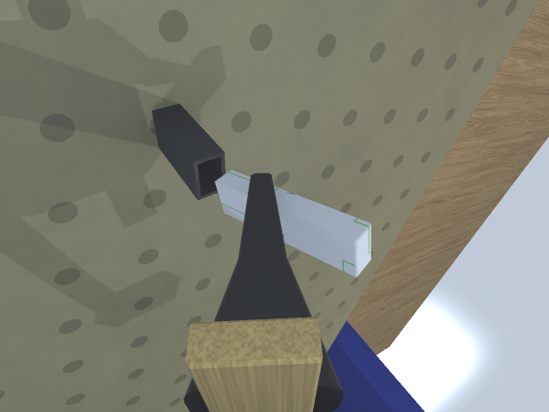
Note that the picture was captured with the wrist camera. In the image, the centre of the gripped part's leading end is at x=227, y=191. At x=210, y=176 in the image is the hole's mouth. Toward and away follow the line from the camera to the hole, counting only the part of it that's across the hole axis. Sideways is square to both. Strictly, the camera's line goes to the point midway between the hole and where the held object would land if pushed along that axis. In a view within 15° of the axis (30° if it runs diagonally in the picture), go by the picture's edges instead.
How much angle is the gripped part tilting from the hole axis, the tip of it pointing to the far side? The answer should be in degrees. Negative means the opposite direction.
5
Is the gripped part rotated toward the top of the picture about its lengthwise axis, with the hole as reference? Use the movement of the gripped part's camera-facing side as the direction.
no
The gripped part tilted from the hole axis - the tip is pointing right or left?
left
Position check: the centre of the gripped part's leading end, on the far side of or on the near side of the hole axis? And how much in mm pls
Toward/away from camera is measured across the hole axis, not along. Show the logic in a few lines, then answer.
Tip at x=227, y=191, hole at x=210, y=176
Gap along the axis ≈ 14.6 mm
Pushed straight in, it lands at x=210, y=172
Its miss has a component of 3.8 px to the near side
Scale that way ≈ 1.64 px/mm
Offset = 3.8 / 1.64 = 2.3 mm
Final answer: 2.3 mm to the near side
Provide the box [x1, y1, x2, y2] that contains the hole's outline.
[197, 156, 222, 196]
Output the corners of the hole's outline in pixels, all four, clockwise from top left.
x=197, y=164, x=221, y=156, x=222, y=188, x=201, y=196
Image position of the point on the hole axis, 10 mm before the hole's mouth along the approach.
x=221, y=189
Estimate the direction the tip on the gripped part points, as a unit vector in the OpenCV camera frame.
[-0.75, -0.32, 0.58]
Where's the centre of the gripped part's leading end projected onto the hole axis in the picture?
x=227, y=196
